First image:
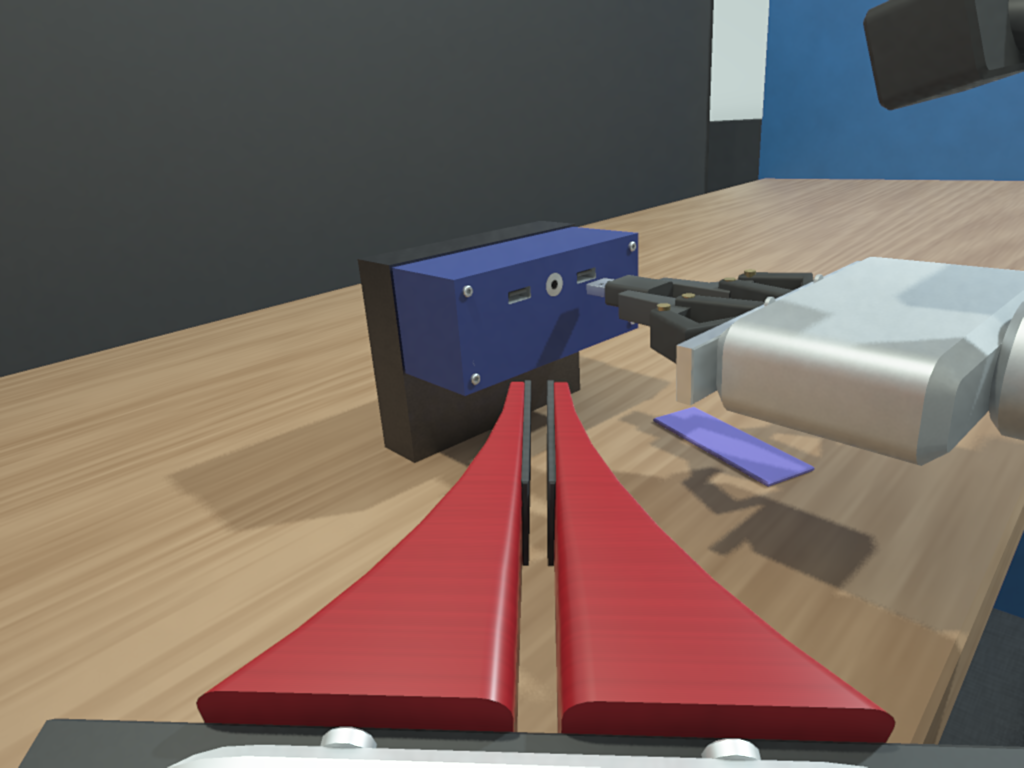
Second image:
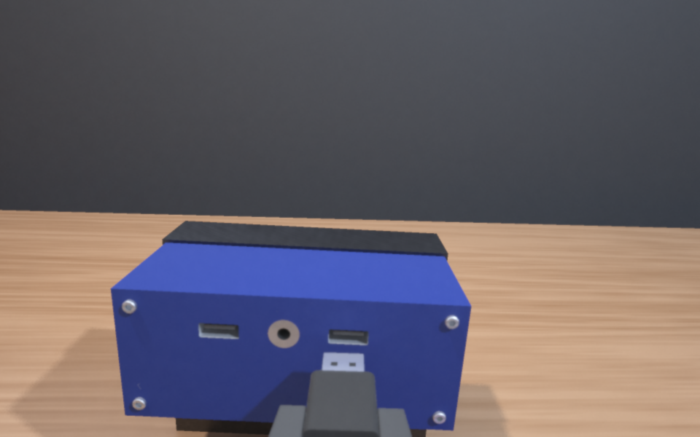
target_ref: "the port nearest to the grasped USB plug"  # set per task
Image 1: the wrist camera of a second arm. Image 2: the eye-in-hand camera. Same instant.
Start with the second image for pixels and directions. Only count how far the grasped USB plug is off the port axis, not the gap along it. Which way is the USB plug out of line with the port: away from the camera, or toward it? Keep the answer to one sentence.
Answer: It is out of line away from the camera.
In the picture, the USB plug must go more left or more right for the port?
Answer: More right
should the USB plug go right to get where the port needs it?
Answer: yes
